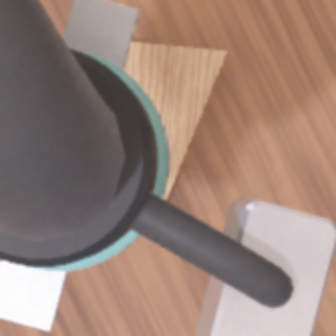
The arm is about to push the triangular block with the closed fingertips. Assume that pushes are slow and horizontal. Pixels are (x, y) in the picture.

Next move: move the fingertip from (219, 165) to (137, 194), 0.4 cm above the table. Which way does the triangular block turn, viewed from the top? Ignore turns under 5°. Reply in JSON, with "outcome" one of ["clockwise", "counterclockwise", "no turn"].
{"outcome": "clockwise"}
